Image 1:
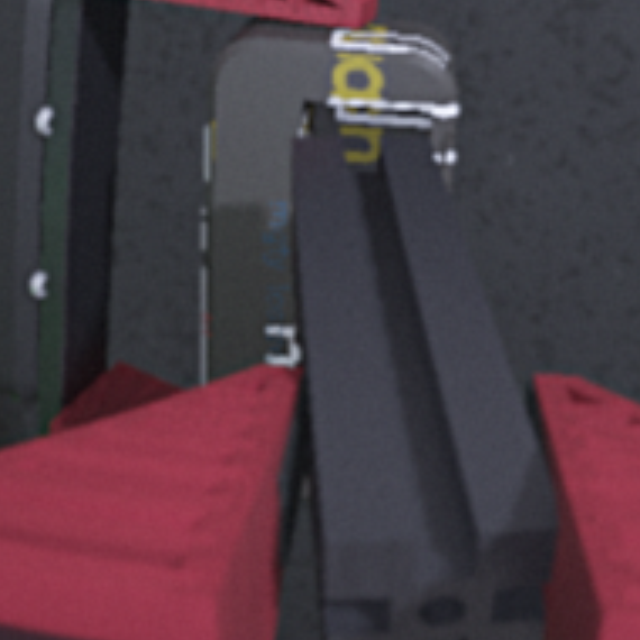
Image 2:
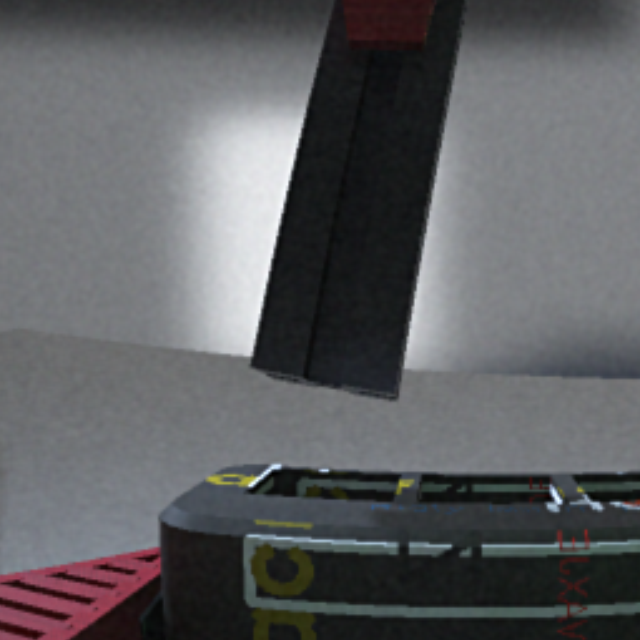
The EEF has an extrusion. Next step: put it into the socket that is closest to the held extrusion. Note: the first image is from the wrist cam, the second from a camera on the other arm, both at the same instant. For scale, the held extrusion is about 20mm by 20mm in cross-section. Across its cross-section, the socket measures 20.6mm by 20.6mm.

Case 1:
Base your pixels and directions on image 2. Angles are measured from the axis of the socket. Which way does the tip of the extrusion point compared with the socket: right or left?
Left
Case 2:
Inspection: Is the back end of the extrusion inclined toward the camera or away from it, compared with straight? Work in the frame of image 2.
The back end is inclined 8° away from the camera.
